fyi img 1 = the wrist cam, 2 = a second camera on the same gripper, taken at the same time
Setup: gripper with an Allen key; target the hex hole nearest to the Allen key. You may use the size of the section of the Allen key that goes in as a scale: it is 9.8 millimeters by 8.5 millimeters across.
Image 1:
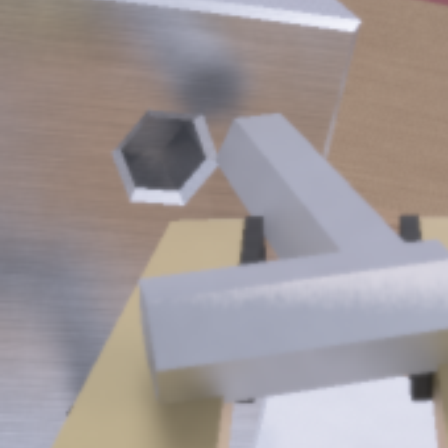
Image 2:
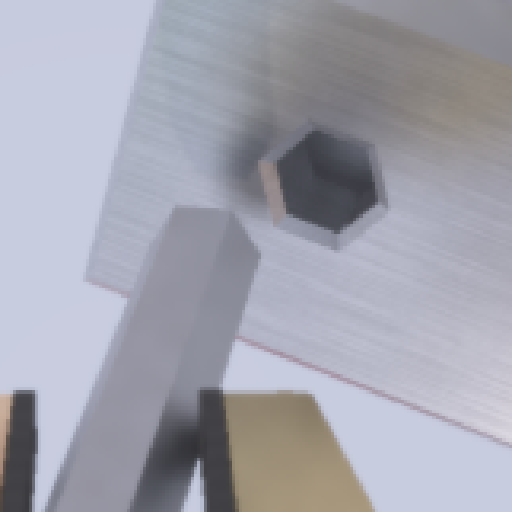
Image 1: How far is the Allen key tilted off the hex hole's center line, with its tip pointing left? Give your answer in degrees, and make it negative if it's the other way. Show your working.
Tip at (259, 153)
50 mm back along its center line: (384, 311)
If it were straight, that would be at (444, 401)
The difference has a component of 58.6 px left
At about 12.53 px/mm, that's 58.6 / 12.53 = 4.7 mm
Its rear end leans asin(4.7 / 50) = 5° that way, so its tip points right
Answer: -5
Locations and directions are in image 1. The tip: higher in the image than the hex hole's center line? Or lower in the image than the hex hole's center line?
Higher
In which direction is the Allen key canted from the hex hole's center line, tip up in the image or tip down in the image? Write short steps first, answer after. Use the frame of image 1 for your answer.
Tip at (259, 153)
50 mm back along its center line: (384, 311)
If it were straight, that would be at (444, 401)
The difference has a component of 94.9 px up in the image
At about 11.26 px/mm, that's 94.9 / 11.26 = 8.4 mm
Its rear end leans asin(8.4 / 50) = 10° that way, so its tip points down in the image
Answer: Down
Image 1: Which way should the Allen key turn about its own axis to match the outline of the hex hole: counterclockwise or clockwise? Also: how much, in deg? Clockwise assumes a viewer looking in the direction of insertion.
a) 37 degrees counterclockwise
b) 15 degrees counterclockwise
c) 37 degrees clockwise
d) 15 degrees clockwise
d
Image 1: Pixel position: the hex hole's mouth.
(166, 158)
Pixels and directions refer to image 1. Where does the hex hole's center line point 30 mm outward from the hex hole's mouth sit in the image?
(239, 281)
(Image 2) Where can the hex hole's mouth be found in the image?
(323, 186)
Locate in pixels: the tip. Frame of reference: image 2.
(206, 246)
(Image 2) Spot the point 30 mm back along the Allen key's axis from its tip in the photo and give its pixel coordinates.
(128, 466)
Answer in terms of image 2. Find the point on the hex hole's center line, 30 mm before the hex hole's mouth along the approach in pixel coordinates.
(234, 325)
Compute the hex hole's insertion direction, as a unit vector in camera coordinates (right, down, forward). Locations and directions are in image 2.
[0.32, -0.47, 0.82]
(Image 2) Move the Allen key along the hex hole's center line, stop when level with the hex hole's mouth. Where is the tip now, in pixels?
(234, 208)
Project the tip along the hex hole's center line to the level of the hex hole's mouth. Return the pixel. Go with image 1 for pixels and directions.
(235, 122)
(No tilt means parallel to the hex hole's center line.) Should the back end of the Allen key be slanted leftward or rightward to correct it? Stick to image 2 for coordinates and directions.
It should be slanted leftward.
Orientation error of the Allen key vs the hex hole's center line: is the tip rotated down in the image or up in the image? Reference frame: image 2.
Up
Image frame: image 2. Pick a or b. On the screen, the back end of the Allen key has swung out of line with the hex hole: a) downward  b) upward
a
